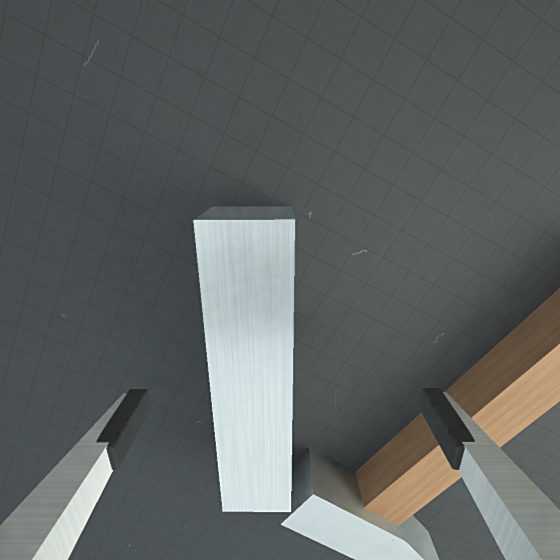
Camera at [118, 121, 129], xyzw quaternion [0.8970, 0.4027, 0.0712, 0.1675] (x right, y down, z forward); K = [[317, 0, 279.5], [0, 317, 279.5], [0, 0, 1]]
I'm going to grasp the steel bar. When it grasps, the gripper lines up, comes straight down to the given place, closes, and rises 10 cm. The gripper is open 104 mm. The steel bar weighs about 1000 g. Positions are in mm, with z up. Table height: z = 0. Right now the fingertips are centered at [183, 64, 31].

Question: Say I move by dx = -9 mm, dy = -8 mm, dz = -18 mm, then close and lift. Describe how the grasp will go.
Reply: It's held firmly, and lifts cleanly.
